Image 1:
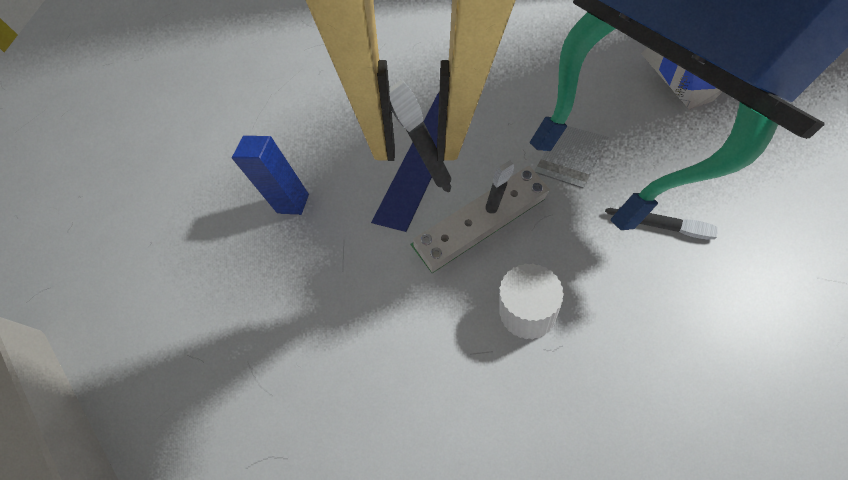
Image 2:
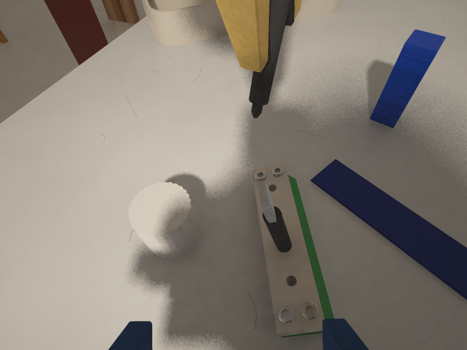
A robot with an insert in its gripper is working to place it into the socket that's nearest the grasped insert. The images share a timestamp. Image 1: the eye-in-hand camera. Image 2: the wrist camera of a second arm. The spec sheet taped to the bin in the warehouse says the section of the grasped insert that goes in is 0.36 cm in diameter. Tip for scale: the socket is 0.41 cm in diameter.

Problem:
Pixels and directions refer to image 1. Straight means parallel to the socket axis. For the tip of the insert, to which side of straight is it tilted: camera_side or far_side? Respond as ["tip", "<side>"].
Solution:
["tip", "camera_side"]

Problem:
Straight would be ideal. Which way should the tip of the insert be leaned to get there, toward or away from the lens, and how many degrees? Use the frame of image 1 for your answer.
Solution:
Away from the lens, 14°

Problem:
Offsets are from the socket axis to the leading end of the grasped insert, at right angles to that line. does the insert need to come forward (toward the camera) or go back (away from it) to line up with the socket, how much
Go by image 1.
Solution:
forward, 3.2 mm

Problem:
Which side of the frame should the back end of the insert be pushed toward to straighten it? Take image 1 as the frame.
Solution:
Right

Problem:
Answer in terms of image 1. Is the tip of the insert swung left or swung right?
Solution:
It's swung right.
